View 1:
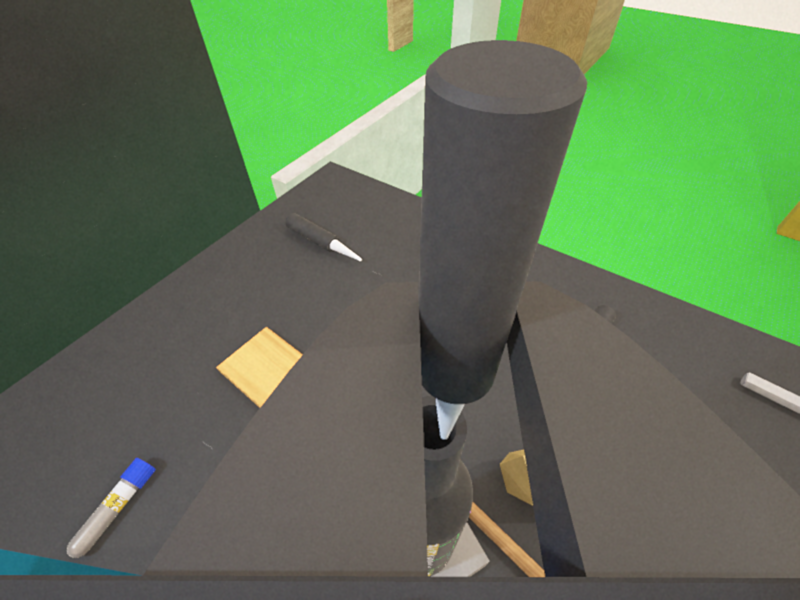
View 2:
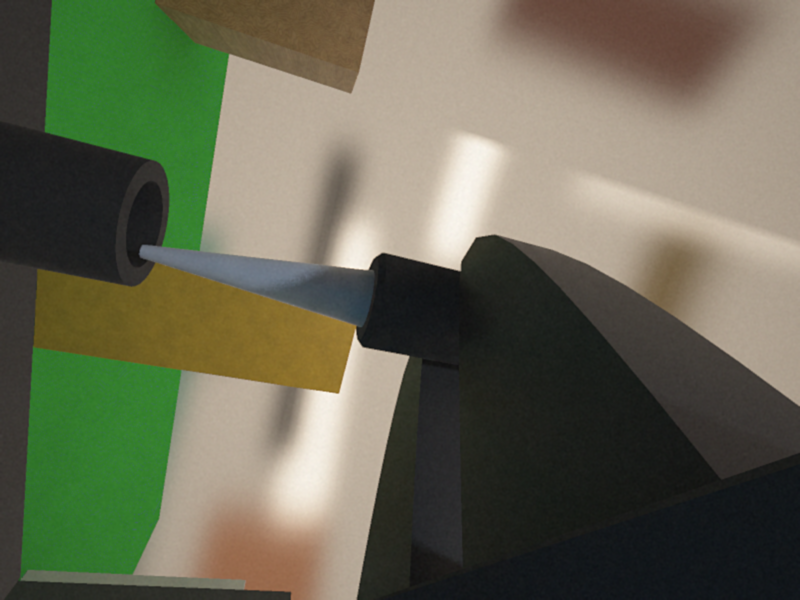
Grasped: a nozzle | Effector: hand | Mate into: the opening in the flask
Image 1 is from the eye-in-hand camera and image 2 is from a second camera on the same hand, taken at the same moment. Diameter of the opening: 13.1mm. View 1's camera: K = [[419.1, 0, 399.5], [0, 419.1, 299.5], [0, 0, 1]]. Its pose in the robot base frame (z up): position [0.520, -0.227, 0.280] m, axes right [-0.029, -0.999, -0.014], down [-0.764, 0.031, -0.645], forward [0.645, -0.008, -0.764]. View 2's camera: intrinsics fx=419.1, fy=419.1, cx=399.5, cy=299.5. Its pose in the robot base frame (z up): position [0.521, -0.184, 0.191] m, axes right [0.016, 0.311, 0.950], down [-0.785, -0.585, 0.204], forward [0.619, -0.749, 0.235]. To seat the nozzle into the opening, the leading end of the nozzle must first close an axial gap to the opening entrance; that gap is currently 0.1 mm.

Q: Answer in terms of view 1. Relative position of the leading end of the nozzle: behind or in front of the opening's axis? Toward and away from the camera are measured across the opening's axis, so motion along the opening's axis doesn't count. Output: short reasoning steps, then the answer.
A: View 1: leading end at (444, 435), opening at (433, 426)
View 2: leading end at (142, 251), opening at (145, 224)
Let g be the gap along the axis, d the offset away from view 1's camera, and s the offset to the right in view 1
s ≈ 3.4 mm
In view 1 it looks -2.0 mm out along the axis: 0.4 g + 0.92 d - 0.03 s = -2.0
In view 2 it looks 0.2 mm out along the axis: 0.95 g + 0.26 d + 0.18 s = 0.2
Solving: g = 0.1 mm, d = -2.1 mm
=> In front

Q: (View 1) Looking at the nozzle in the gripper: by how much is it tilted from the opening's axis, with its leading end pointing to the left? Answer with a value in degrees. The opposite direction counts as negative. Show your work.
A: Leading end at (444, 435)
50 mm back along its center line: (462, 327)
If it were straight, that would be at (462, 327)
The difference has a component of 0.0 px to the left
At about 5.5 px/mm, that's 0.0 / 5.5 = 0.0 mm
Its back end leans asin(0.0 / 50) = 0° that way
=> 0

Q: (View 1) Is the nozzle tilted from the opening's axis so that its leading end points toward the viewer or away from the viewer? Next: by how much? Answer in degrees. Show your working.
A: Leading end at (444, 435)
50 mm back along its center line: (462, 327)
If it were straight, that would be at (462, 327)
The difference has a component of 0.0 px away from the viewer
At about 4.35 px/mm, that's 0.0 / 4.35 = 0.0 mm
Its back end leans asin(0.0 / 50) = 0° that way
=> 0°
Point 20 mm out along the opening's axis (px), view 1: (436, 392)
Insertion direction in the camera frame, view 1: [0.01, 0.64, 0.76]
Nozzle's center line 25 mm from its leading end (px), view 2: (309, 286)
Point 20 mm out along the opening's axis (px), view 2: (282, 255)
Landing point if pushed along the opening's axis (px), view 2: (141, 250)
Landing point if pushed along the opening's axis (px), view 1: (444, 435)
